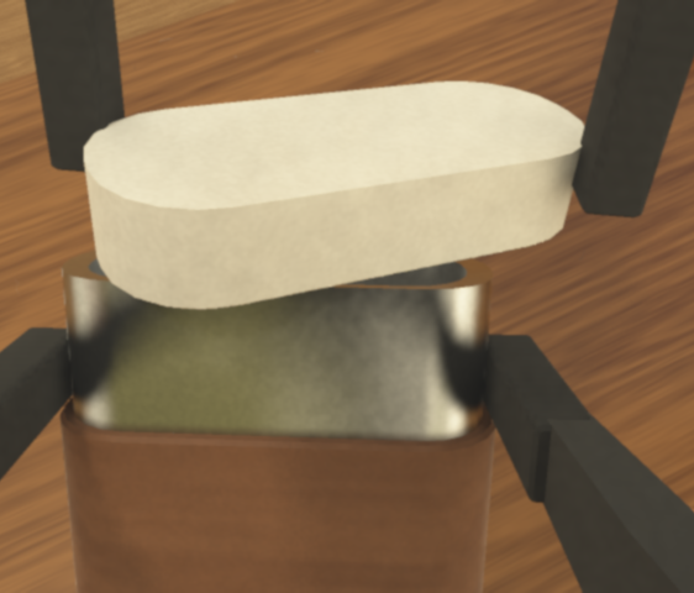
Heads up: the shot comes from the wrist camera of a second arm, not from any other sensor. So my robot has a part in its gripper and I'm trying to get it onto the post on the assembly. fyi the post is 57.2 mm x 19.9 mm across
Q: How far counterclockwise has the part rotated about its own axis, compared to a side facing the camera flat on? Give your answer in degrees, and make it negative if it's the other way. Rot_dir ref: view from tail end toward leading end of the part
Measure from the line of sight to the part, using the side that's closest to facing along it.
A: +28

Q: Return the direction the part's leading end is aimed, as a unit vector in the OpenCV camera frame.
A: [-0.07, 0.82, 0.57]

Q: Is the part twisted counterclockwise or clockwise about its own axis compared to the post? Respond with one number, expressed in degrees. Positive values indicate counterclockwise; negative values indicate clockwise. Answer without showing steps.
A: +28

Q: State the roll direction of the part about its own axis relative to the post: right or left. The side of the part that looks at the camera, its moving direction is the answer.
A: Right

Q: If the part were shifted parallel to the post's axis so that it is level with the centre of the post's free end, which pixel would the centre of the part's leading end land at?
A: (346, 267)

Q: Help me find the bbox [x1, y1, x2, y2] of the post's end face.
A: [61, 245, 493, 289]

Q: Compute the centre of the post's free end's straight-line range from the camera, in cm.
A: 10.5 cm

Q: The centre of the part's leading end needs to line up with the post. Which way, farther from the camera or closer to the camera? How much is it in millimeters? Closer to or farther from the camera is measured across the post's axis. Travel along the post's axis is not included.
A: 0.6 mm farther

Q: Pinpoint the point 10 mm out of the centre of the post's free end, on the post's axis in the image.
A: (277, 191)

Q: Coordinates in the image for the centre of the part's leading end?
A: (346, 222)

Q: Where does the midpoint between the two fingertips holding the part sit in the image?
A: (347, 178)

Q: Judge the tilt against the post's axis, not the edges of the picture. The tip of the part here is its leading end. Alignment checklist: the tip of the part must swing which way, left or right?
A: right

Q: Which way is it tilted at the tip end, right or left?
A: left

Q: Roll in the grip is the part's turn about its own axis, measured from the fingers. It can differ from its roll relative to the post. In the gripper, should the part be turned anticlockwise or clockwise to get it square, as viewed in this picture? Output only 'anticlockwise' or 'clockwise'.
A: clockwise

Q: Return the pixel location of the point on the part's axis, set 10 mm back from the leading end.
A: (352, 152)

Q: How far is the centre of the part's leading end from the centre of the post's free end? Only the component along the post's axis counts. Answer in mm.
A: 6.1 mm

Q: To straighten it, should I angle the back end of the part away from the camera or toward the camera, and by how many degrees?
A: Away from the camera, 19 degrees

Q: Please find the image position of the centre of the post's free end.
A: (278, 265)

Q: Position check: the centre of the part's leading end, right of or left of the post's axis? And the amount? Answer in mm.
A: 9.1 mm right

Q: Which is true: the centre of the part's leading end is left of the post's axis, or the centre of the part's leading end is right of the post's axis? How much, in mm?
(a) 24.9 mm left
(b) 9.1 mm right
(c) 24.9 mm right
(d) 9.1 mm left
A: b
